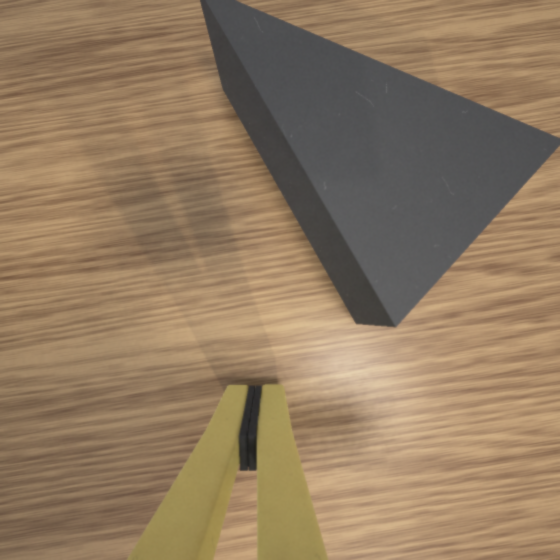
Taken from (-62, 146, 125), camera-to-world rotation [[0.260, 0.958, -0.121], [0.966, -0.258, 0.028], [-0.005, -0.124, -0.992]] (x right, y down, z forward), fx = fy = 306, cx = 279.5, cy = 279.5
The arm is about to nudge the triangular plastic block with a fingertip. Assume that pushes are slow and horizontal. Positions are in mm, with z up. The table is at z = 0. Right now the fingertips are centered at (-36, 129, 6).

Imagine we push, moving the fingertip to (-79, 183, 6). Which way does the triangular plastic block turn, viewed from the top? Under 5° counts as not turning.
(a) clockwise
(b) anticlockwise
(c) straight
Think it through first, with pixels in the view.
The push goes from (255, 398) to (359, 252).
In the view, it goes mostly up.
The center of mass is at (360, 176). Projected to the push's height, it's at (350, 195).
The push's line passes right of the center of mass.
Pushing up, right of the center of mass, turns it counterclockwise.
Answer: b
